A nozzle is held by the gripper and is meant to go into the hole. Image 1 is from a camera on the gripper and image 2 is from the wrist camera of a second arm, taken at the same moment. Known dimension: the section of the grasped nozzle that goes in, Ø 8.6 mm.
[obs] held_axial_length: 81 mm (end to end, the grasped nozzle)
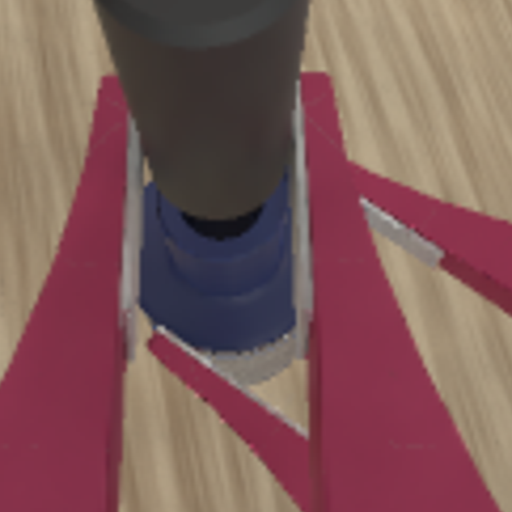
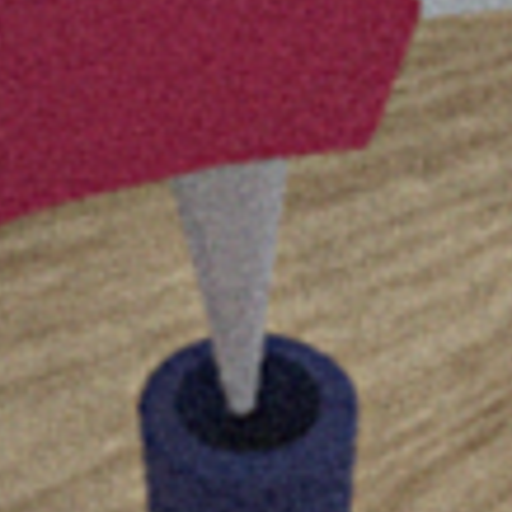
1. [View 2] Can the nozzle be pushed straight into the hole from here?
Yes. It's lined up and straight, so slide it straight in.
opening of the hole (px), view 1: (221,197)
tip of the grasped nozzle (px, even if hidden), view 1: (221,202)
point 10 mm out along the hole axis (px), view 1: (218,176)
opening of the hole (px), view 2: (248,400)
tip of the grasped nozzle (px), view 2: (240,403)
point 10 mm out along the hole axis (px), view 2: (246,291)
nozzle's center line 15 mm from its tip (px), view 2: (231,238)
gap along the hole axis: 0.2 mm
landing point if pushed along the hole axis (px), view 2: (240,405)
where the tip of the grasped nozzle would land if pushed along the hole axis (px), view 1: (222,203)
